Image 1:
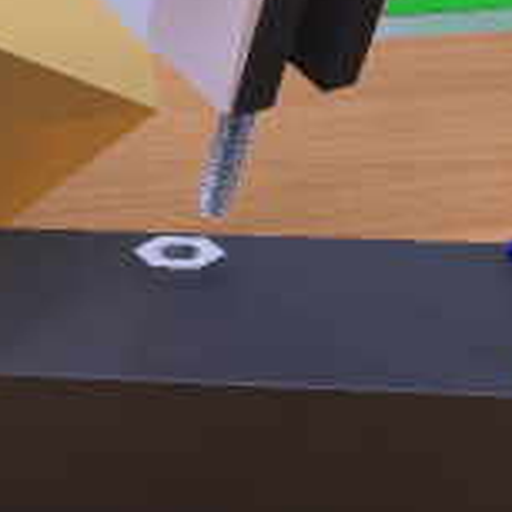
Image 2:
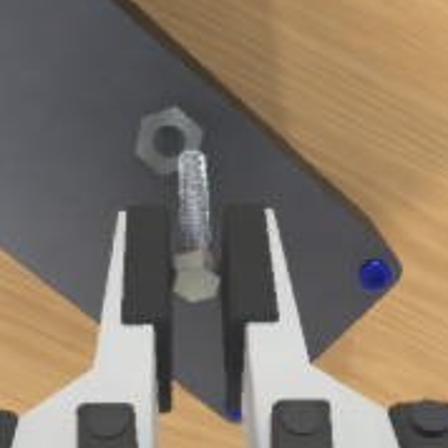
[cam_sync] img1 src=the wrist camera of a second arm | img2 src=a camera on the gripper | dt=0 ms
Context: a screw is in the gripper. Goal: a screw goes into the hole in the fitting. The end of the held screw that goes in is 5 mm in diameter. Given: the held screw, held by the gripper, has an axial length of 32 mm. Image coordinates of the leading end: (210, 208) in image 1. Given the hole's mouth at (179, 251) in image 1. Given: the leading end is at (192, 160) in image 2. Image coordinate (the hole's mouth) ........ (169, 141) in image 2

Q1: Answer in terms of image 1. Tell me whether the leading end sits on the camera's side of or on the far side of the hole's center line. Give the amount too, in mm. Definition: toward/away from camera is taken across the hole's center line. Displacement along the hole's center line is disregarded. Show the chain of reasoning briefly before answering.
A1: Image 1: leading end at (210, 208), hole at (179, 251)
Image 2: leading end at (192, 160), hole at (169, 141)
Let g be the gap along the axis, d the offset away from image 1's camera, and s the offset to the right in image 1
s ≈ 4.4 mm
In image 1 it looks 6.3 mm out along the axis: 0.93 g + 0.38 d = 6.3
In image 2 it looks 3.5 mm out along the axis: 0.24 g - 0.74 d + 0.63 s = 3.5
Solving: g = 6.3 mm, d = 1.1 mm
Final answer: far side, 1.1 mm

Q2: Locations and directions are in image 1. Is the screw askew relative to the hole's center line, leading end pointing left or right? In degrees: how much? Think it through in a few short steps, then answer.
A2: Leading end at (210, 208)
10 mm back along its center line: (226, 154)
If it were straight, that would be at (211, 143)
The difference has a component of 14.8 px right
At about 7.08 px/mm, that's 14.8 / 7.08 = 2.1 mm
Its tail end leans asin(2.1 / 10) = 12° that way, so its leading end points left
Final answer: left, 12°

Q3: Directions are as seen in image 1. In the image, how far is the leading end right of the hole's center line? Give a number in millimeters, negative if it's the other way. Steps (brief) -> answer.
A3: Leading end at (210, 208), hole at (179, 251)
Gap along the axis ≈ 6.4 mm
Pushed straight in, it lands at (210, 249)
Its miss has a component of 30.6 px right
Scale that way ≈ 6.88 px/mm
Offset = 30.6 / 6.88 = 4.4 mm
Final answer: +4.4

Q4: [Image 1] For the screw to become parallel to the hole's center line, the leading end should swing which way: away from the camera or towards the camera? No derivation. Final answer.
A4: towards
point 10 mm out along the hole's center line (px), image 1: (179, 187)
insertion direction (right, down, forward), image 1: [0.04, 0.91, 0.41]
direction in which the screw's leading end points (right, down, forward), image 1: [-0.14, 0.72, 0.67]
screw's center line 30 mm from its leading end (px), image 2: (196, 273)
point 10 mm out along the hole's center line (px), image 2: (169, 155)
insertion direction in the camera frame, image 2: [-0.03, -0.39, 0.92]
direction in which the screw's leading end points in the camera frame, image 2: [-0.02, -0.69, 0.72]
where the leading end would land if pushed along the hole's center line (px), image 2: (191, 151)

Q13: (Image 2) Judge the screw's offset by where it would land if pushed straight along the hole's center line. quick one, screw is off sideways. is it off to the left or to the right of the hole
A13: to the right

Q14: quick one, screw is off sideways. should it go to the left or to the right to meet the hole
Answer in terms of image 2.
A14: to the left
